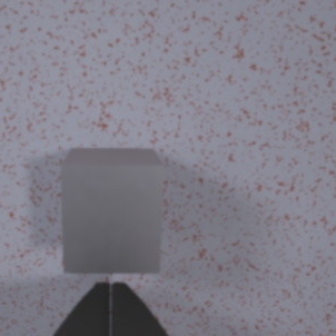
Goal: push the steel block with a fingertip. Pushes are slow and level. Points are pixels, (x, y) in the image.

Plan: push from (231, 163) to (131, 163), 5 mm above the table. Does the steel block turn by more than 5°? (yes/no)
yes

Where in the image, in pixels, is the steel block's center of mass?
(111, 205)

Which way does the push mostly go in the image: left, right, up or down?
left
